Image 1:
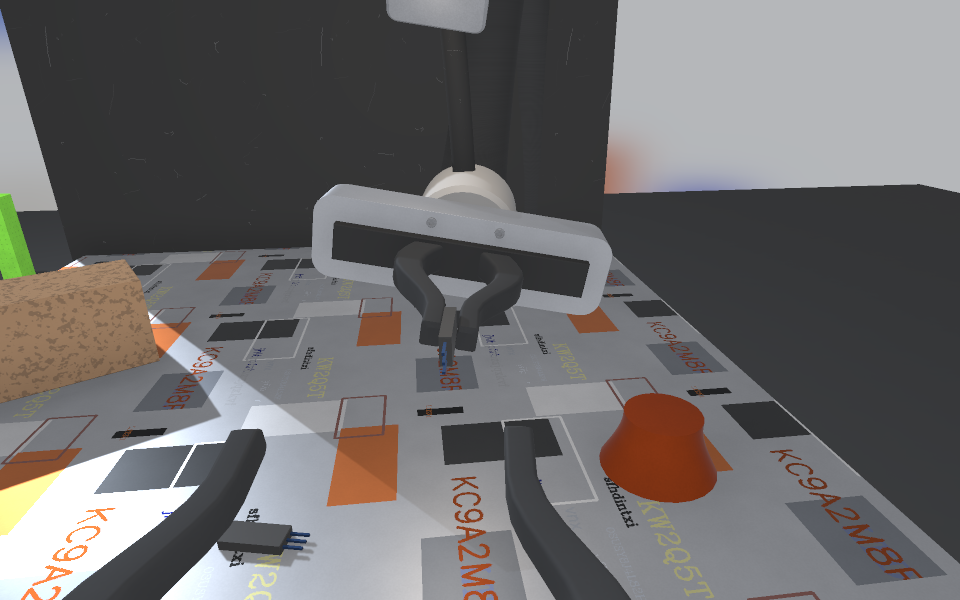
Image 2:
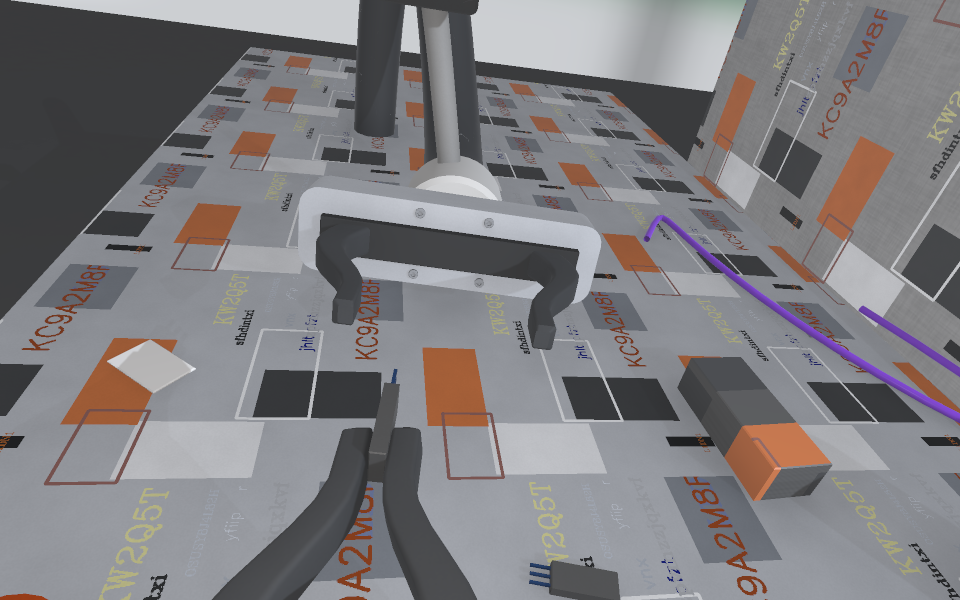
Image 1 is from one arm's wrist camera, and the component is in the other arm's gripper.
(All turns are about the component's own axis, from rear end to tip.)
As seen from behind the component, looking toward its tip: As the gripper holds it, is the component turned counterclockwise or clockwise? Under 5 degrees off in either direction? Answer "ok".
clockwise
